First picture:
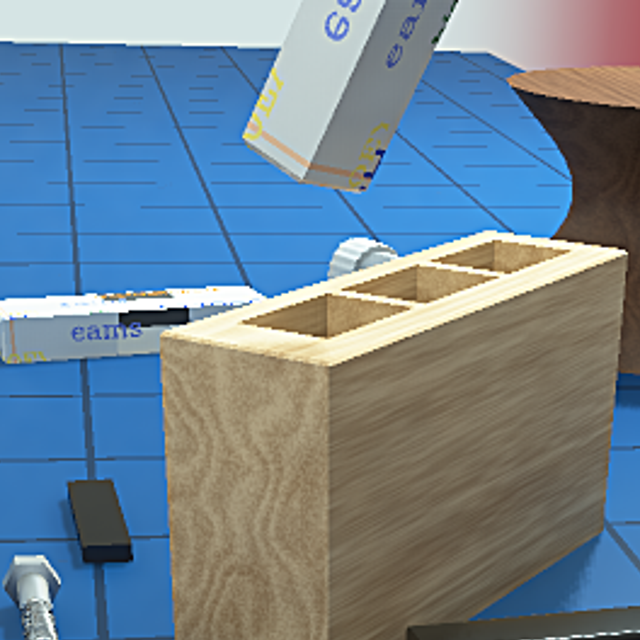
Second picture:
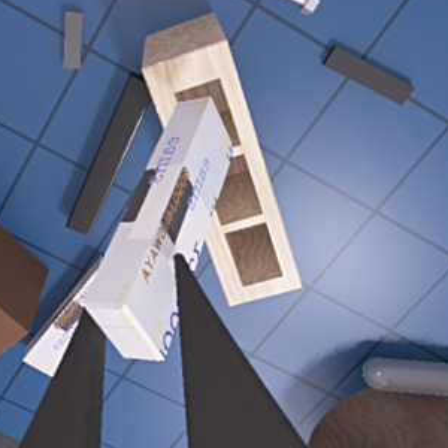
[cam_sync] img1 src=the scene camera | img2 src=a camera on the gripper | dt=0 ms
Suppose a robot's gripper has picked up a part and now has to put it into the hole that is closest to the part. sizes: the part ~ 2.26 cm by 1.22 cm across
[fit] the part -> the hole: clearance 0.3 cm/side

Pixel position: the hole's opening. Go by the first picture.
(327, 315)

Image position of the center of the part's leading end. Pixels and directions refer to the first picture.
(303, 170)

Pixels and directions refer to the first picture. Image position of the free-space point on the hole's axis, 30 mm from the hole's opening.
(327, 121)

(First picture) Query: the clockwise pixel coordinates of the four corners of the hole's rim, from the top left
(235, 322), (327, 293), (415, 307), (327, 339)

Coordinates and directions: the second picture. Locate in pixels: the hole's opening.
(208, 119)

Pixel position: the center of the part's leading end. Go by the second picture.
(206, 124)

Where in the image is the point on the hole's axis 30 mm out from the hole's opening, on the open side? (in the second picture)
(214, 150)

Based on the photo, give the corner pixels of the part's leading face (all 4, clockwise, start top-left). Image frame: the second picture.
(181, 102), (209, 97), (231, 145), (204, 149)

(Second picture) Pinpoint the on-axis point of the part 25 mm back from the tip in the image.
(186, 174)

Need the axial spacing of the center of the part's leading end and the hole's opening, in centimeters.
2.35

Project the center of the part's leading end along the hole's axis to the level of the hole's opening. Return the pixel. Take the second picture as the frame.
(202, 102)

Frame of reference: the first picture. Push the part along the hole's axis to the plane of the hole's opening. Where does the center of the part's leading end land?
(304, 322)

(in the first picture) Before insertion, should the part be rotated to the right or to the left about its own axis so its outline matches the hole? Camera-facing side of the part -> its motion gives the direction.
left

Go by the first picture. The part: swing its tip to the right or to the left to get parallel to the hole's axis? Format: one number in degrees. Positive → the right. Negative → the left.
26

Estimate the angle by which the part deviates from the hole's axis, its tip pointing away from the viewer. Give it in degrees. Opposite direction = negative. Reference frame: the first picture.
2

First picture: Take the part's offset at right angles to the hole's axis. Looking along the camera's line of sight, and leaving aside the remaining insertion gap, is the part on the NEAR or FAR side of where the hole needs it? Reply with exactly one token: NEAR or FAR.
NEAR

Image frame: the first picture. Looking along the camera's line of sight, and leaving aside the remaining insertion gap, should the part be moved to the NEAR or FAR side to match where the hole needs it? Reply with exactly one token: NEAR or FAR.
FAR

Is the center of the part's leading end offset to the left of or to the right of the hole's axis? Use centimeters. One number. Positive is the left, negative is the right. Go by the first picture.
0.39
